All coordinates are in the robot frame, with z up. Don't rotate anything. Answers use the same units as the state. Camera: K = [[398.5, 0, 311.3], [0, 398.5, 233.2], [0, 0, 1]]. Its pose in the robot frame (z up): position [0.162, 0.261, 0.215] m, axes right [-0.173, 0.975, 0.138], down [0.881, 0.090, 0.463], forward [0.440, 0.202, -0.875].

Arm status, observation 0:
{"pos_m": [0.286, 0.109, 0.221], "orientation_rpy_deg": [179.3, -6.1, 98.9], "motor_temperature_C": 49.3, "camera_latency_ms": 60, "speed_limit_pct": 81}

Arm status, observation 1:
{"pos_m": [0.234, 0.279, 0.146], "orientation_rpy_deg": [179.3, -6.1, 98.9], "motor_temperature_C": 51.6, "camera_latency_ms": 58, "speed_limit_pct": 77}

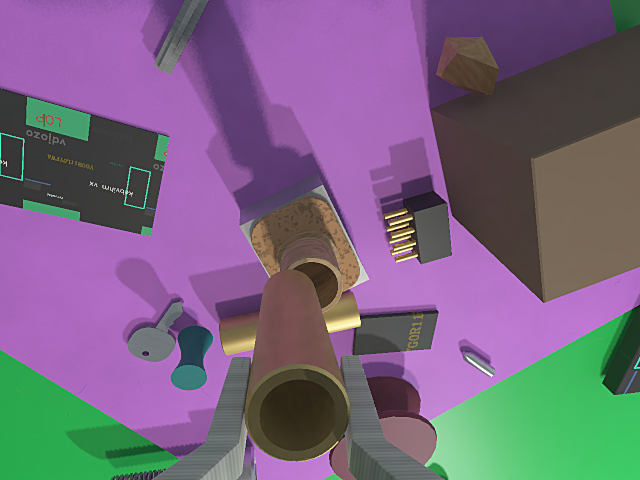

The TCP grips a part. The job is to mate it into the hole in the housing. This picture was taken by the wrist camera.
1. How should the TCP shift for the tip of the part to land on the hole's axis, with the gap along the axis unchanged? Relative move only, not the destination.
[0.000, 0.009, 0.001]
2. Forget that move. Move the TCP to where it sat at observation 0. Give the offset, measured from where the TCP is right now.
[0.052, -0.170, 0.075]
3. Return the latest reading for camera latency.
58 ms
